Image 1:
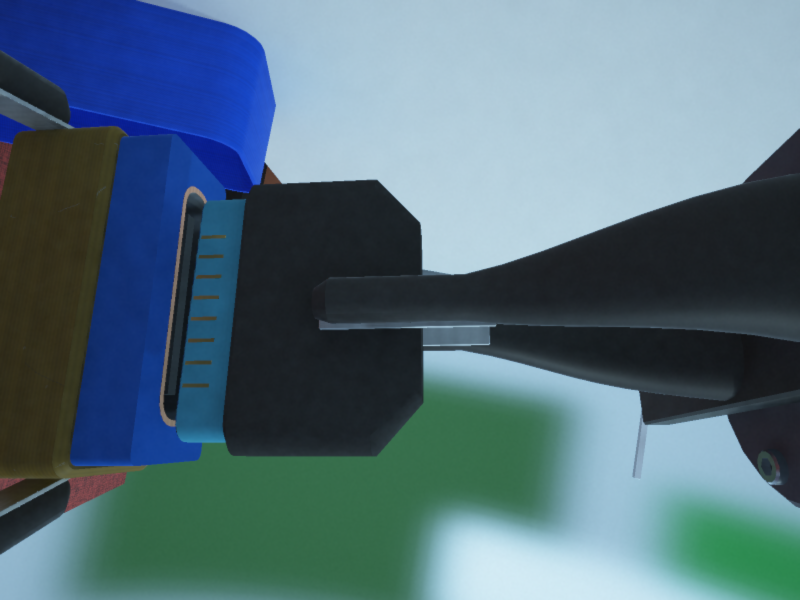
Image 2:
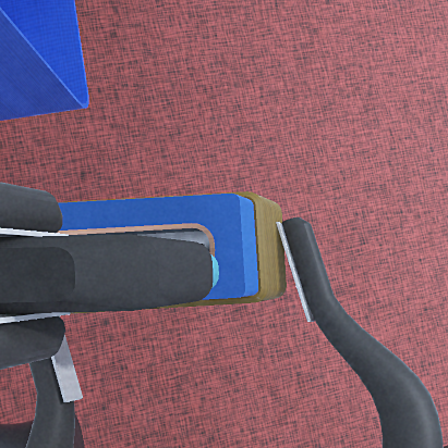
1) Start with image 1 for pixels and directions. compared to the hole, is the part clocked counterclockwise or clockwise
clockwise
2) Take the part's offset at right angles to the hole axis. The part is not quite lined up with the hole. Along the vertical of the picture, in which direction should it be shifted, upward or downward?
Upward
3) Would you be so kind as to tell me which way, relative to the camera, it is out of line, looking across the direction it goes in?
Toward the camera
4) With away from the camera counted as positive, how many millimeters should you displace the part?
4.5 mm
